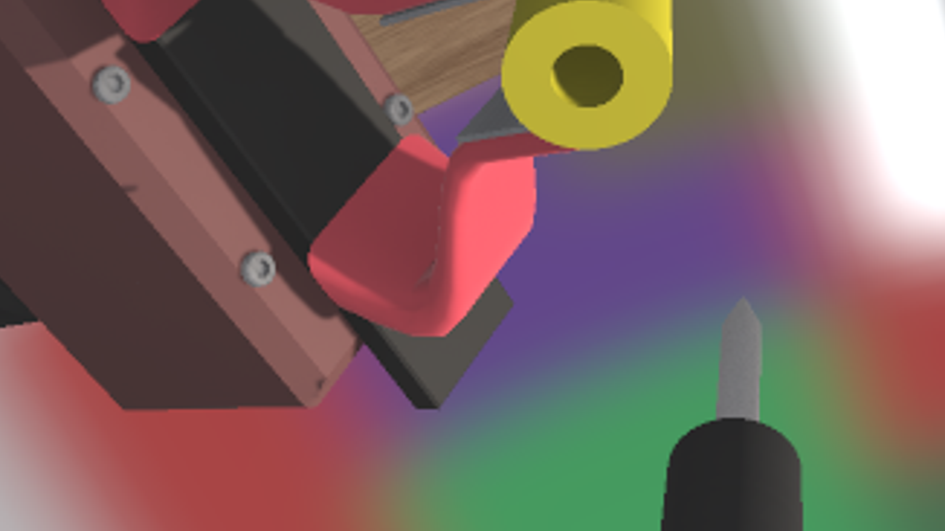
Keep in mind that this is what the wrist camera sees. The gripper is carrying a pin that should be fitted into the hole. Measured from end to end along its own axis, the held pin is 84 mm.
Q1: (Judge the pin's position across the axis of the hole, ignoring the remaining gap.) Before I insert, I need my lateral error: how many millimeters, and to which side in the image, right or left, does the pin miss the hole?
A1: 15.6 mm, right
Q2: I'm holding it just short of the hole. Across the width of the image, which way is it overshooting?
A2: To the right.
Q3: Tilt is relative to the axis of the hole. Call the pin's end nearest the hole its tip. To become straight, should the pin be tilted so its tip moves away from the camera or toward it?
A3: It should be tilted so its tip moves toward the camera.
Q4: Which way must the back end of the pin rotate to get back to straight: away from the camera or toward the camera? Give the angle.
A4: Away from the camera, 5°
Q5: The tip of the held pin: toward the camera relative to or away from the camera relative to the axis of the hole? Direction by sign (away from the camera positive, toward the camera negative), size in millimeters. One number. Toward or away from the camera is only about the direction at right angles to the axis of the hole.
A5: +27.3
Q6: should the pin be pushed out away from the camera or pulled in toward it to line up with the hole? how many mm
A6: pulled in toward the camera, 27.3 mm
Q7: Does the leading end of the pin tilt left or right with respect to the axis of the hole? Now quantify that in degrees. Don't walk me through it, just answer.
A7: Right, 5°
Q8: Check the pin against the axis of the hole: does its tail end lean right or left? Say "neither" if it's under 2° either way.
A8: Left
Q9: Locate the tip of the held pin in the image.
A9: x=743, y=300
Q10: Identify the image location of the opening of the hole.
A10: x=587, y=76
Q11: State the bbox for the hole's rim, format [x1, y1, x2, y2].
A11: [550, 44, 623, 107]
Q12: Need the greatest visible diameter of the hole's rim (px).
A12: 73 px
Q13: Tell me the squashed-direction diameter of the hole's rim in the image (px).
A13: 63 px
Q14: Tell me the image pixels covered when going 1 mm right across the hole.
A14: 10.2
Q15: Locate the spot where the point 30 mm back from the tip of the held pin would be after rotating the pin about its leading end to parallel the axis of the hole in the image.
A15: x=760, y=483
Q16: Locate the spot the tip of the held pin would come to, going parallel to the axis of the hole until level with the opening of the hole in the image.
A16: x=742, y=293
